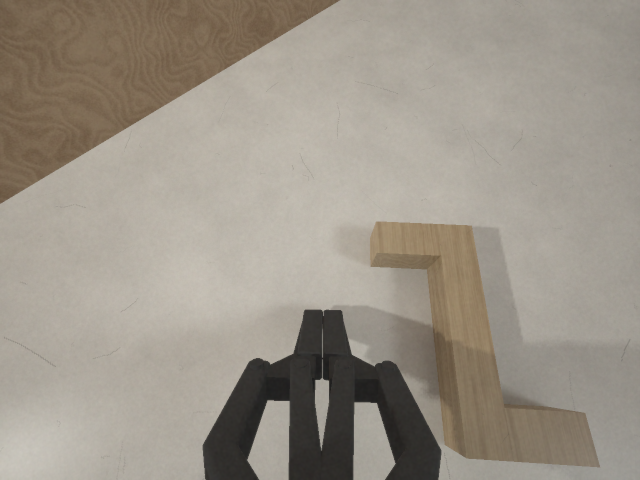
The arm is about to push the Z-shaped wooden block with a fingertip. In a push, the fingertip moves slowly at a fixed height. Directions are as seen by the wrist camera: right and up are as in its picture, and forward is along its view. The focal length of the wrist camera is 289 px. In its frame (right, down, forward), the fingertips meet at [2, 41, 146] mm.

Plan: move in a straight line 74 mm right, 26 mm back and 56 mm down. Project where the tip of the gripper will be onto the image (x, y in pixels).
[500, 472]

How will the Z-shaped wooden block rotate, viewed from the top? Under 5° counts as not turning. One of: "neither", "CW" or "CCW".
CCW
